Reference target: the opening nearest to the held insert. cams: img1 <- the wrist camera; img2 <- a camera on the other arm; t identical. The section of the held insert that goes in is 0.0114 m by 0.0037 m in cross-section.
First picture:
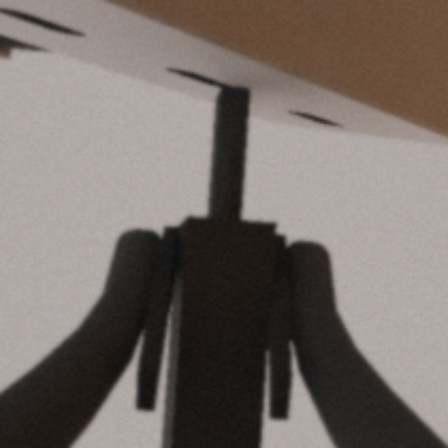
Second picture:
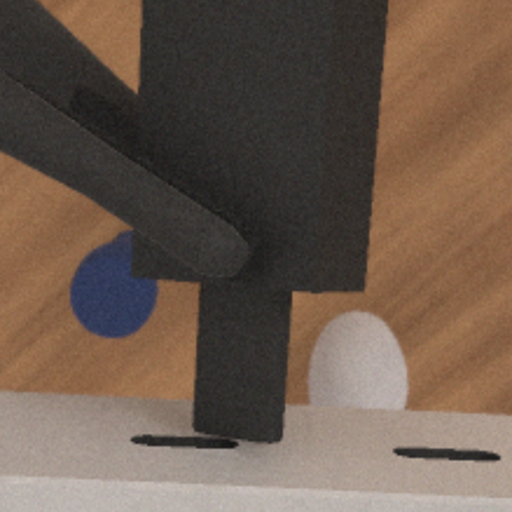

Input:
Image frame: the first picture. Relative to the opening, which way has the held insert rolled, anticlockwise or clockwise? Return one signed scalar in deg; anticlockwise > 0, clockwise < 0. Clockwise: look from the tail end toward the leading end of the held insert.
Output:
-37.9
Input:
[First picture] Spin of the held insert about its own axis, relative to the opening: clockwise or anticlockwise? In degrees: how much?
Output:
Clockwise, 37.9 deg
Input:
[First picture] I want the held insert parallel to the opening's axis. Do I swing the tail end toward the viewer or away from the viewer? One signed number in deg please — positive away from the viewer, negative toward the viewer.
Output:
3.9
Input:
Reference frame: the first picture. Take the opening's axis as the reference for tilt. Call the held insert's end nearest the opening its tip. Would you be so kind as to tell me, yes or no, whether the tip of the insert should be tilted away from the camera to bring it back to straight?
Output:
No
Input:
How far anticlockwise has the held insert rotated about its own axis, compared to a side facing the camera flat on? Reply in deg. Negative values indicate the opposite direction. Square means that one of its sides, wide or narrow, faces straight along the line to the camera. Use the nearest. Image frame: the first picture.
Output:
-4.8
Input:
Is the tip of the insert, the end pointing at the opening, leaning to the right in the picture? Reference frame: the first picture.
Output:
No
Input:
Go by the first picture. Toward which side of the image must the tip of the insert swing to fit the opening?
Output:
Right
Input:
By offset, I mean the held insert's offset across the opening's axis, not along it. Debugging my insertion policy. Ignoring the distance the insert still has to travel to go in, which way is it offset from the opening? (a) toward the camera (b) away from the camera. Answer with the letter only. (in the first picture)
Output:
b
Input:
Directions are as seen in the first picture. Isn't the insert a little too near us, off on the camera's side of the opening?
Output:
No
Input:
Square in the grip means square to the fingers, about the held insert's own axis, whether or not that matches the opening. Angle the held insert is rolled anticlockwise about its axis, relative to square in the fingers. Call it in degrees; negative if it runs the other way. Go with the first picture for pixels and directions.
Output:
-4.9
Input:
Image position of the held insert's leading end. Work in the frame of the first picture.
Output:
(232, 93)
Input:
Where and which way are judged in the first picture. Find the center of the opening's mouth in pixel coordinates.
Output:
(201, 78)
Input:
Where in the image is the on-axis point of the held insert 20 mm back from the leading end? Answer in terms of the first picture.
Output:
(221, 254)
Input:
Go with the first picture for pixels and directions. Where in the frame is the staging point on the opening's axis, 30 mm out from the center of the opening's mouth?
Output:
(158, 323)
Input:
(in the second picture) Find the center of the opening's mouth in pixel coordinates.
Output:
(184, 441)
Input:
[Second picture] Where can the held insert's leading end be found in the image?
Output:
(236, 436)
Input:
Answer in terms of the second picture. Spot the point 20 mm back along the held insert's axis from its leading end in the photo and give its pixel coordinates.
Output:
(247, 249)
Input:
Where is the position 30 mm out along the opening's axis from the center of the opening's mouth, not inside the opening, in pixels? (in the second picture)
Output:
(199, 156)
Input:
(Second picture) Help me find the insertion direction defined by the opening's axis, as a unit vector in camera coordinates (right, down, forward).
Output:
[-0.05, 0.93, 0.36]
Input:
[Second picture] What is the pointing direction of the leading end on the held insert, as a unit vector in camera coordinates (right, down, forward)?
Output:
[-0.05, 0.97, 0.24]
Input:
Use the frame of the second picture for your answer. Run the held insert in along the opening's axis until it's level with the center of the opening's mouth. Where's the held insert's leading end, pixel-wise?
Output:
(236, 441)
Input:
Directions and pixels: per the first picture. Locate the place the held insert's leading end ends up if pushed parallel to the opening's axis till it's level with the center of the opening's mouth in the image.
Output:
(233, 88)
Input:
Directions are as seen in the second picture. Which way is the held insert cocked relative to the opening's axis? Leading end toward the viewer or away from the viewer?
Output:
Toward
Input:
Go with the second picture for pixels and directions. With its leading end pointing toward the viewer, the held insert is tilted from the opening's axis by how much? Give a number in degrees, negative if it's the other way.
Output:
7.0
